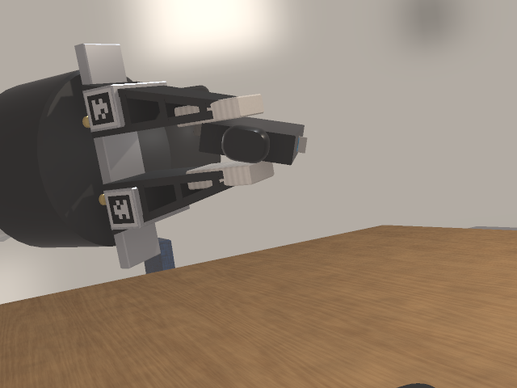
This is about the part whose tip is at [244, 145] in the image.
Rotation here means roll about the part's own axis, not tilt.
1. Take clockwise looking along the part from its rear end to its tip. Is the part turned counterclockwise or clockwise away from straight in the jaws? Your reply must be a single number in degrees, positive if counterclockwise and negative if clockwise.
16.9
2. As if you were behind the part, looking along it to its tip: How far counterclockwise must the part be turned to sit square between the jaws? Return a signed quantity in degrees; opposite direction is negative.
-16.9
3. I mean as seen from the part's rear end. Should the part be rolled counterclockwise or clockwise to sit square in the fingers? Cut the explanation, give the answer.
Clockwise
